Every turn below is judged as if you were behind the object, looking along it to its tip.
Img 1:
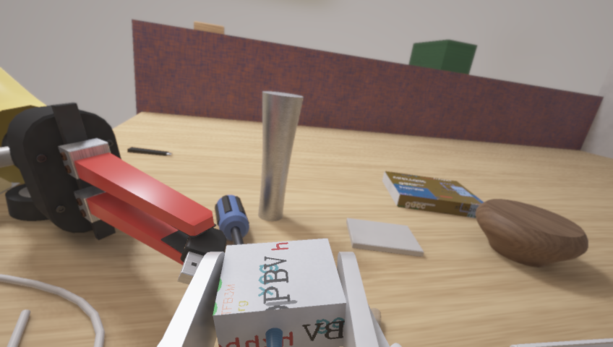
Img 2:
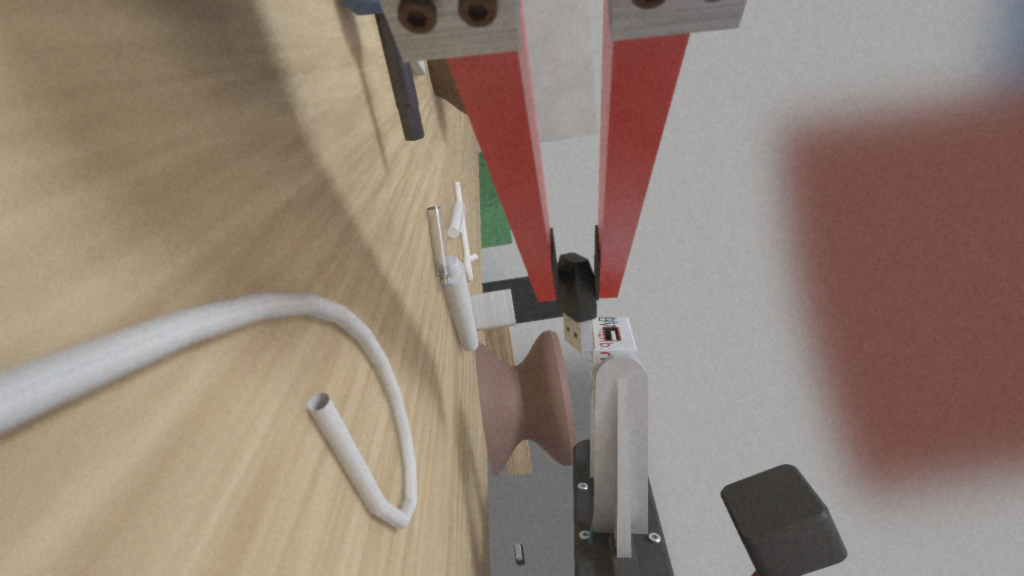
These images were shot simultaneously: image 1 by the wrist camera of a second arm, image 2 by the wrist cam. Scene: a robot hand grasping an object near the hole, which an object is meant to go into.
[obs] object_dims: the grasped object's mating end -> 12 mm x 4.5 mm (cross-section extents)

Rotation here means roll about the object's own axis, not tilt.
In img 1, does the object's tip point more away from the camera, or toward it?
Toward

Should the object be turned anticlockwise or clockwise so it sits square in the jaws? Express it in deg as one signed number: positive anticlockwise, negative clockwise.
-27.7

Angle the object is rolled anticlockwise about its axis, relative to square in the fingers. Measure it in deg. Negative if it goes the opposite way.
27.7
